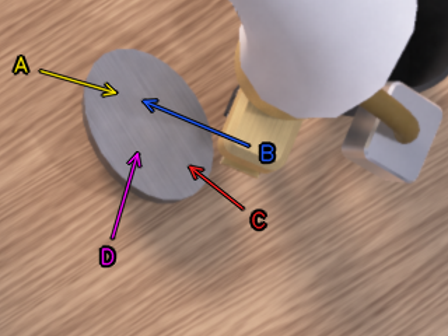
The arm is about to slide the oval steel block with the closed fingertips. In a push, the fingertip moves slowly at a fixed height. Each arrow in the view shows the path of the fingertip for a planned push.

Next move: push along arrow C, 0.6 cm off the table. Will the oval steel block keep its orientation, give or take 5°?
Yes
